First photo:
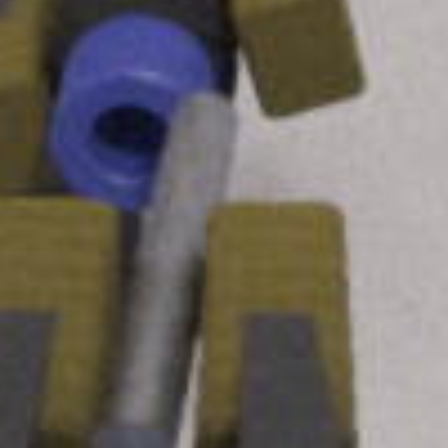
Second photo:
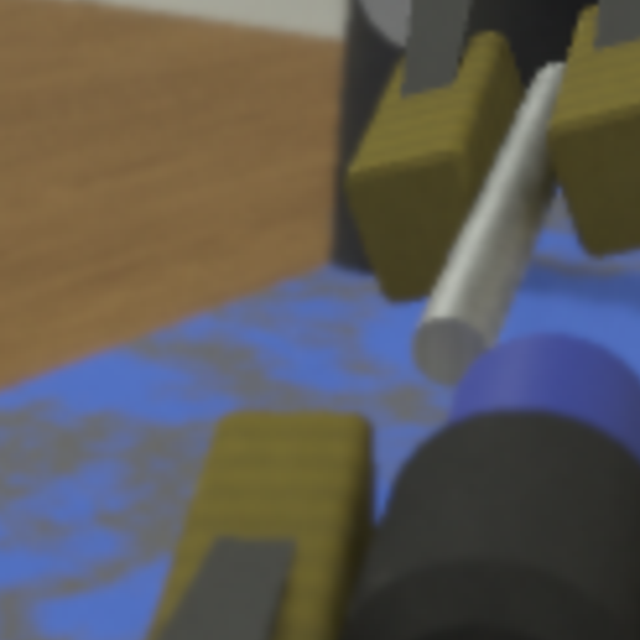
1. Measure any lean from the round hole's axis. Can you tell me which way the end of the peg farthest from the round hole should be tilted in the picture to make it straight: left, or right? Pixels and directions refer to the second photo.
Left
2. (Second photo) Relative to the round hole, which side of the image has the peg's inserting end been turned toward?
Left
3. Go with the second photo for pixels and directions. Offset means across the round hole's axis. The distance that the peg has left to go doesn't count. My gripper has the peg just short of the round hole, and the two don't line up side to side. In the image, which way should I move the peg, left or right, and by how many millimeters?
Right, 6.1 mm
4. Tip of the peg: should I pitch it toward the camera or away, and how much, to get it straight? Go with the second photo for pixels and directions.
Toward, 2°
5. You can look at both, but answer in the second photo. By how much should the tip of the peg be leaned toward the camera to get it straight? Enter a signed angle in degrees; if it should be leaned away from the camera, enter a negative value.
2°
